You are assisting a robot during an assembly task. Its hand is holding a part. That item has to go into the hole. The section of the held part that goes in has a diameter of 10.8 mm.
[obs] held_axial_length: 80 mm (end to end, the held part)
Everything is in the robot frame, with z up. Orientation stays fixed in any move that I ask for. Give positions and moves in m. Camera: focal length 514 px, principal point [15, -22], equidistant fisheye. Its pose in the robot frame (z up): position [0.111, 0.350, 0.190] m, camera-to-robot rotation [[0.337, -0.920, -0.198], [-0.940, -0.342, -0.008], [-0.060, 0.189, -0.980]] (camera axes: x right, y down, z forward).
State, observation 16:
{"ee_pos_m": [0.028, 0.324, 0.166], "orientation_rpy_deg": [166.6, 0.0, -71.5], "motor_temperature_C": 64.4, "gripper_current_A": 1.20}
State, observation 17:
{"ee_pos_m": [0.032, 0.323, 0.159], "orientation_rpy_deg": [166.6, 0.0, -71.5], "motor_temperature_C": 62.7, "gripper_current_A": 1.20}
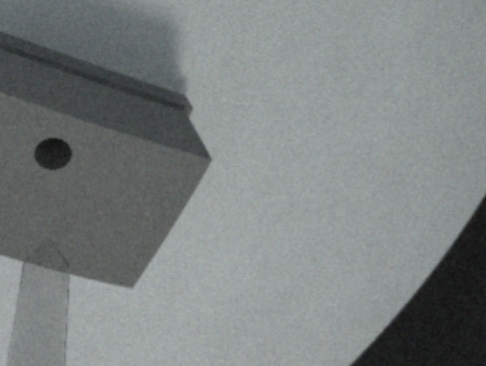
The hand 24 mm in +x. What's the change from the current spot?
[0.024, 0.000, 0.000]
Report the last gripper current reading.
1.20 A
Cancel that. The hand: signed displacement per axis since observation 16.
[0.004, -0.001, -0.007]
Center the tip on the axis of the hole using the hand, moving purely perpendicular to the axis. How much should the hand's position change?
[0.001, -0.001, 0.000]
